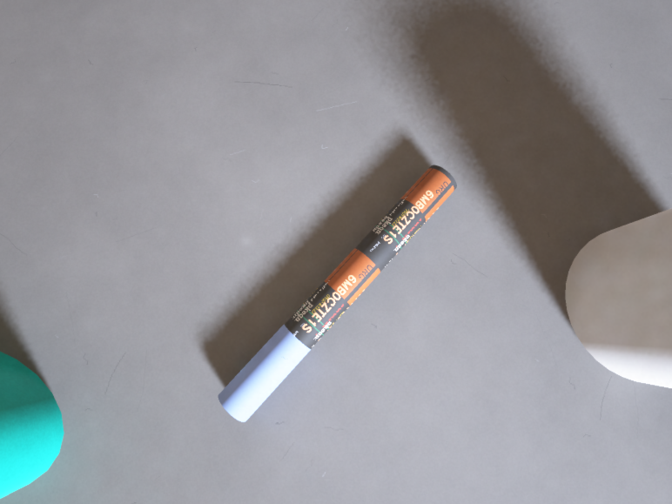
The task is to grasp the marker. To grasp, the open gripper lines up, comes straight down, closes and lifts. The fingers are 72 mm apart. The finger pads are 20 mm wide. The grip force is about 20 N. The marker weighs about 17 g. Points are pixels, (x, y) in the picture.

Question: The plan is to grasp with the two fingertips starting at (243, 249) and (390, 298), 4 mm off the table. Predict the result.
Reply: It's held firmly, and lifts cleanly.
